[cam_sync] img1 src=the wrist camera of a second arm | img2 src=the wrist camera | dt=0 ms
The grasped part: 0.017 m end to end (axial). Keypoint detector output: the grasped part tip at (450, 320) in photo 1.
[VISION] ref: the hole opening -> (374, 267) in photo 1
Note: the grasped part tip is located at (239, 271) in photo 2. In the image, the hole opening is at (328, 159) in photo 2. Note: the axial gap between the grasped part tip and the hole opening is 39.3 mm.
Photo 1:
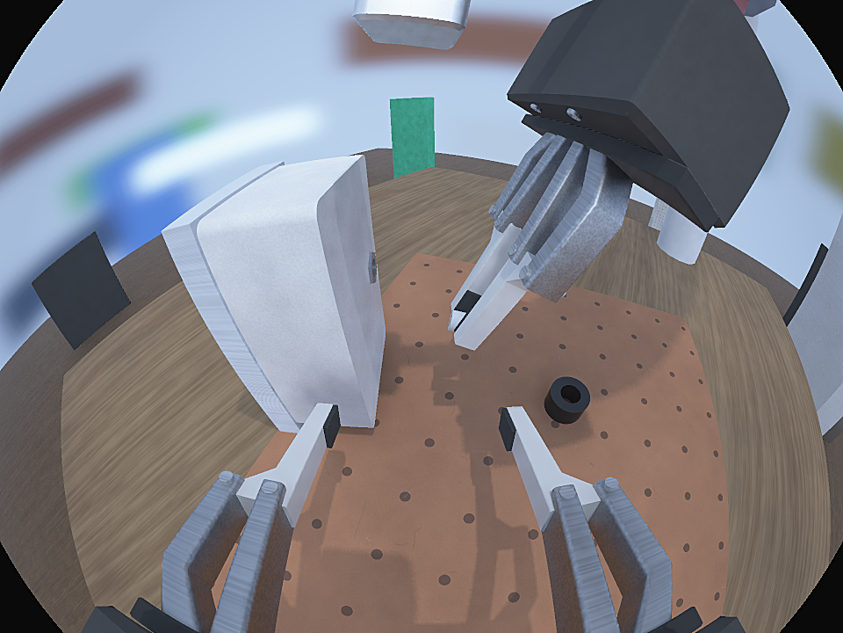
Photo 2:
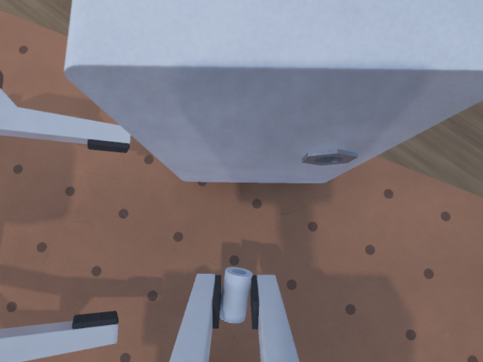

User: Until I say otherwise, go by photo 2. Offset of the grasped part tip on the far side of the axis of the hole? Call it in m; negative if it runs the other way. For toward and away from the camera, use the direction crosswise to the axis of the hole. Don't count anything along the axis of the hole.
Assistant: 0.006
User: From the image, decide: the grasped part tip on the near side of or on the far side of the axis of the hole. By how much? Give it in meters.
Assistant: far side, 0.006 m
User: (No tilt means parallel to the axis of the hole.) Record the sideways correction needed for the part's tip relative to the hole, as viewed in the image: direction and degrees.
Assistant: Left, 10°
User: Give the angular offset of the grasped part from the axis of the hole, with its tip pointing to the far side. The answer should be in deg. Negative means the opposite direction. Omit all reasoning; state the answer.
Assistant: -9
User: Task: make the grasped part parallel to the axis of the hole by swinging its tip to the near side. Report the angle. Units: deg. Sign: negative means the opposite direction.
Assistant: -9
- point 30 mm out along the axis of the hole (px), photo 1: (429, 266)
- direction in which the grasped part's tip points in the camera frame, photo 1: [-0.98, -0.22, 0.02]
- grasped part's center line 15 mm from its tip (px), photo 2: (232, 312)
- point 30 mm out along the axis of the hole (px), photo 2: (332, 248)
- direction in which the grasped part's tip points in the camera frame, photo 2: [0.16, -0.99, 0.00]
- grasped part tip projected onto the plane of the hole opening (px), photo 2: (240, 165)
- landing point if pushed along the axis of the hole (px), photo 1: (368, 320)
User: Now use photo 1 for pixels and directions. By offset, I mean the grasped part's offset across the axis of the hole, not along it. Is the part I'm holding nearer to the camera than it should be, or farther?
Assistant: It's nearer than it should be.
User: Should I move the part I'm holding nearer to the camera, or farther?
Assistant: I should move it farther.
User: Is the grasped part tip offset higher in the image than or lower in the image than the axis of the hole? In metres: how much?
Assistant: lower, 0.027 m
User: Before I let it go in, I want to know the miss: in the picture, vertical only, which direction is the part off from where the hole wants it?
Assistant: Down
